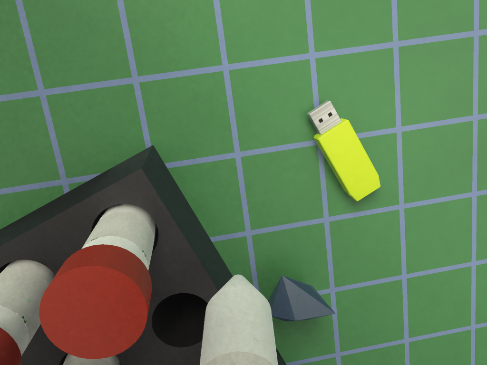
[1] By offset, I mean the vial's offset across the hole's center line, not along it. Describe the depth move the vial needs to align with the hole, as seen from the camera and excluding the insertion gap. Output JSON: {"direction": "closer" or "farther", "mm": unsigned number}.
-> {"direction": "farther", "mm": 20}
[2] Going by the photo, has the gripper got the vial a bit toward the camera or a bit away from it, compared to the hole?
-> A bit toward the camera, 20 mm.
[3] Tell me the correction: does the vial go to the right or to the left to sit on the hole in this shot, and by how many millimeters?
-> To the left, 22 millimeters
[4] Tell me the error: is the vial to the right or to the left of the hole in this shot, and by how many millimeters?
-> To the right, 22 millimeters
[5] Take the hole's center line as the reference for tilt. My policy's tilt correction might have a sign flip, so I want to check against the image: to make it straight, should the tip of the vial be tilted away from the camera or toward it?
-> The tip should be tilted away from the camera.
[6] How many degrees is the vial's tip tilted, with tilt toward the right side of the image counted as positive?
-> 7°
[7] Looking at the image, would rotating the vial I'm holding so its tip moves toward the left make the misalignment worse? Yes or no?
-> No
